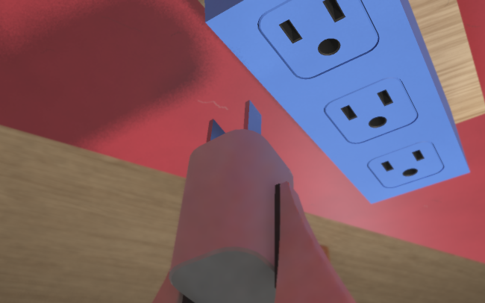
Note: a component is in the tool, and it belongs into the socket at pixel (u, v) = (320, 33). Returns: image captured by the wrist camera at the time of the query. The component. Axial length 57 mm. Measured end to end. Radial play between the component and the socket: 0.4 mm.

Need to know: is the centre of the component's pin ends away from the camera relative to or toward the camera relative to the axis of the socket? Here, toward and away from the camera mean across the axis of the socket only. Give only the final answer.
away
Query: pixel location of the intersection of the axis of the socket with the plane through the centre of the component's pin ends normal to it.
[326, 70]
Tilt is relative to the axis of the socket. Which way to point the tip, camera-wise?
Toward the camera.
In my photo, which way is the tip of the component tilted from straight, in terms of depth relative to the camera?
Away from the camera
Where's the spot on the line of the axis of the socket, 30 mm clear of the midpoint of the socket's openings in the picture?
[336, 122]
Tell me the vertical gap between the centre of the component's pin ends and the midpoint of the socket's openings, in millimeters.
13.1 mm
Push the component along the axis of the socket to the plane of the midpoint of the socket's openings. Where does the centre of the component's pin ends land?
[242, 95]
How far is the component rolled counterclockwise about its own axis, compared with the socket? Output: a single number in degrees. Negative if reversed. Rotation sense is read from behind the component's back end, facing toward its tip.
0
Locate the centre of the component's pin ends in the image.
[245, 129]
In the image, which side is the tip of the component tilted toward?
Right
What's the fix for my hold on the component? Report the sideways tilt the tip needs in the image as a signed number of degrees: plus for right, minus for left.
-4°
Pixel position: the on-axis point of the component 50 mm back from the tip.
[236, 265]
